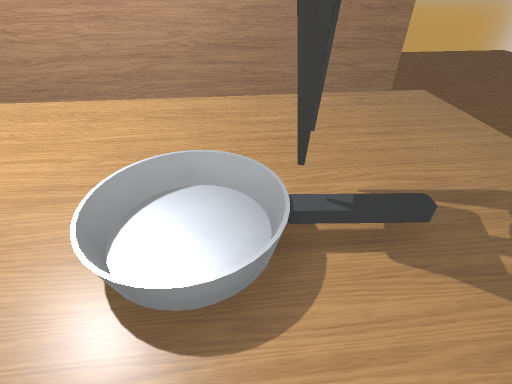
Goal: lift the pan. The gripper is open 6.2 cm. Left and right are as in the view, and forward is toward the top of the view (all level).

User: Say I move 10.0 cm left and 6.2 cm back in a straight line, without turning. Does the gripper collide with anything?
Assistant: No.
